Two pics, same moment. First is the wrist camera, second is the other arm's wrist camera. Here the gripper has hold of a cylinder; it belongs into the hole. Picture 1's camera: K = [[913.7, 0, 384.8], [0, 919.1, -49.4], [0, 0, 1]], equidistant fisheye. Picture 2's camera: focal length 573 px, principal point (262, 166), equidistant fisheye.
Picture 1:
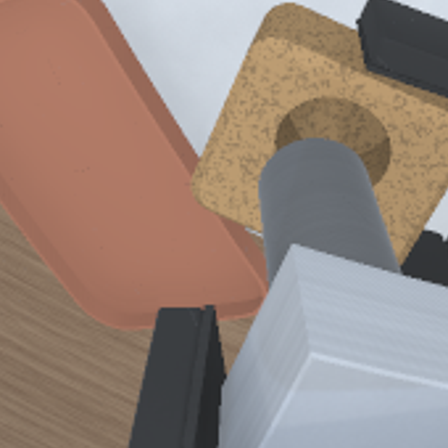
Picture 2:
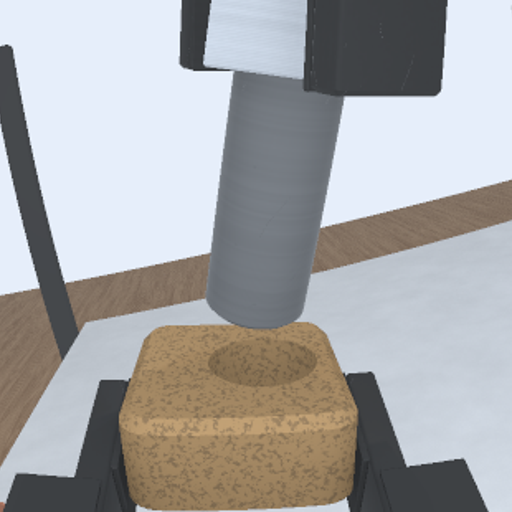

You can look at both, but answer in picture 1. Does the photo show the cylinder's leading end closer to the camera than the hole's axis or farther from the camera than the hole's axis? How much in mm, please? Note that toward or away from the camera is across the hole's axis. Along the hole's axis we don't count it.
farther, 1 mm
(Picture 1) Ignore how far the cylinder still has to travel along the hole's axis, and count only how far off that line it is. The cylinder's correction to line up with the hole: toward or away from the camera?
Toward
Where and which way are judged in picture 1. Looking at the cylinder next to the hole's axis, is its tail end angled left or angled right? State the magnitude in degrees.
right, 12.7 degrees
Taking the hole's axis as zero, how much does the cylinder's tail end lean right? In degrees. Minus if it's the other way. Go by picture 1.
12.7
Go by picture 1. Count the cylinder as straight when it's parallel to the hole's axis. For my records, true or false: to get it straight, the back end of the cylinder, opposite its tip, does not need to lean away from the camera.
False
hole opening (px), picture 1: (332, 149)
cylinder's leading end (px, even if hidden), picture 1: (312, 184)
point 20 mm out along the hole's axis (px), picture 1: (320, 202)
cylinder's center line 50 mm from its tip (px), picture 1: (349, 346)
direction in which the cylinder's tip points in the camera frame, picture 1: [-0.18, -0.26, 0.95]
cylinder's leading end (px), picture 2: (254, 305)
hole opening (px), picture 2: (262, 360)
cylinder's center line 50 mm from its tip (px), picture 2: (290, 78)
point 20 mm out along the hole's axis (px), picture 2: (261, 276)
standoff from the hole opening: 13 mm
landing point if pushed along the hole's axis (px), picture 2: (255, 357)
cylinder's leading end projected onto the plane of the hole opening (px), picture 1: (320, 151)
